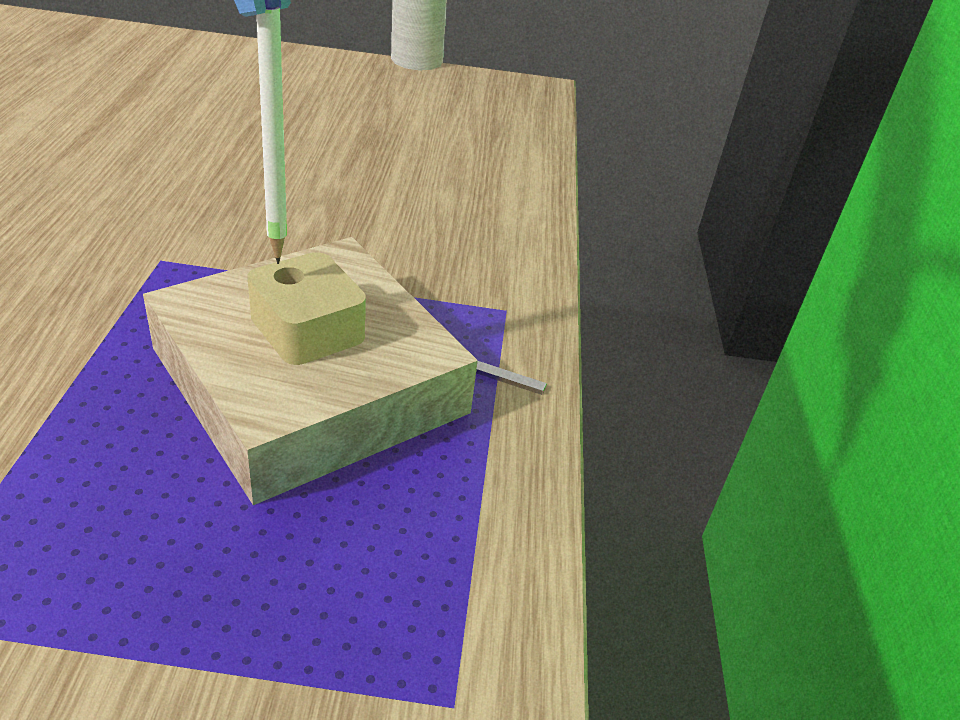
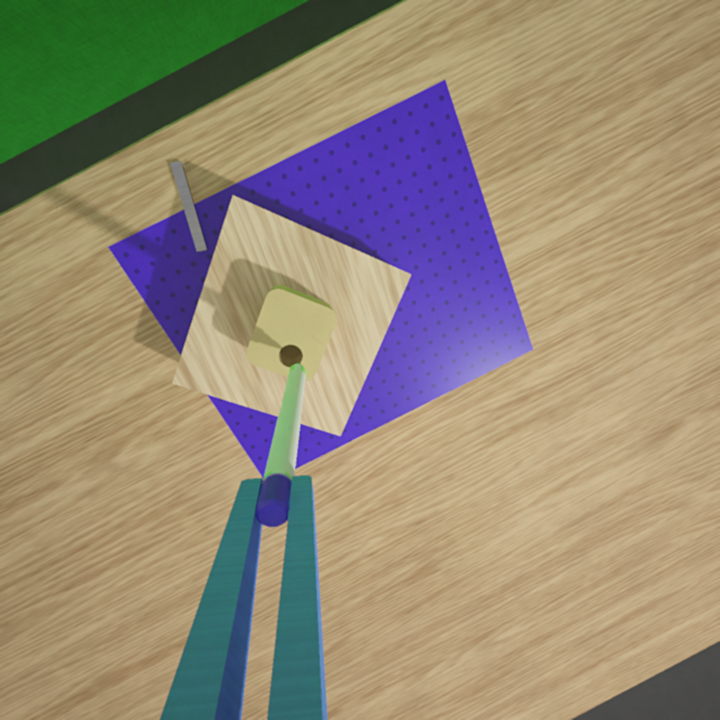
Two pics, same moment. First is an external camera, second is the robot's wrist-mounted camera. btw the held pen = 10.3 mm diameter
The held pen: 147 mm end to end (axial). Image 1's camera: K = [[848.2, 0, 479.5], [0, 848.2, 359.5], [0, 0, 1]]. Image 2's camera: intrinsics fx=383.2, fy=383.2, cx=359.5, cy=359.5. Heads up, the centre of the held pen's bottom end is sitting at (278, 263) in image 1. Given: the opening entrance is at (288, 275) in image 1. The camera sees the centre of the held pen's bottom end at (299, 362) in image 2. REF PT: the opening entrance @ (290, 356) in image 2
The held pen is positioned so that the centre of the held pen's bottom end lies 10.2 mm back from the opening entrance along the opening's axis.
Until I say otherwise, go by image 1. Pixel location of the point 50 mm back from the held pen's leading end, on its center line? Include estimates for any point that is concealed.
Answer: (274, 177)
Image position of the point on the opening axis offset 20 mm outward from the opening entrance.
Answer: (287, 244)
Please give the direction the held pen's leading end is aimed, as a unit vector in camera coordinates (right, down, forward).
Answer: [-0.11, 0.80, 0.59]
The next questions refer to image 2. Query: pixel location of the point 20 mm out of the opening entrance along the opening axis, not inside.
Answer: (290, 364)
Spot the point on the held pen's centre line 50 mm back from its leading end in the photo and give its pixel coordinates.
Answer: (294, 391)
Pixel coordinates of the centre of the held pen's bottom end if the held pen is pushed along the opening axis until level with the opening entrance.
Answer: (299, 358)
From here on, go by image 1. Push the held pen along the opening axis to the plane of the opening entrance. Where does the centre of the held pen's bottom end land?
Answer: (279, 279)
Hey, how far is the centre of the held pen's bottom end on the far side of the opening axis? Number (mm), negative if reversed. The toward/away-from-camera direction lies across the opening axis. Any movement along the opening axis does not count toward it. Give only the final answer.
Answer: -2.9
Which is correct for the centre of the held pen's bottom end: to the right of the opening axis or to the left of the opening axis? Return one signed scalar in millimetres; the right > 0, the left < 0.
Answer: -5.3
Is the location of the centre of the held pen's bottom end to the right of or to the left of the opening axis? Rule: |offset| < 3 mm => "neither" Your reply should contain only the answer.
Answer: left
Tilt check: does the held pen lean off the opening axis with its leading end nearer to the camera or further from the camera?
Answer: nearer
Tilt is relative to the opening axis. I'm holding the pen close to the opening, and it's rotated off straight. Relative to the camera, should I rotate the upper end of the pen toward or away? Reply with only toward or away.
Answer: toward
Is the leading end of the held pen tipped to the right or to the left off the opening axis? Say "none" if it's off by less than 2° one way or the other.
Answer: none
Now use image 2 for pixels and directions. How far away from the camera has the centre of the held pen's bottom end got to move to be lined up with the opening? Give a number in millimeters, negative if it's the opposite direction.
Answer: -1.4
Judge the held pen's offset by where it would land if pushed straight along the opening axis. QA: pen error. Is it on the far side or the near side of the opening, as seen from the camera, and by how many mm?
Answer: Far side, 1.4 mm
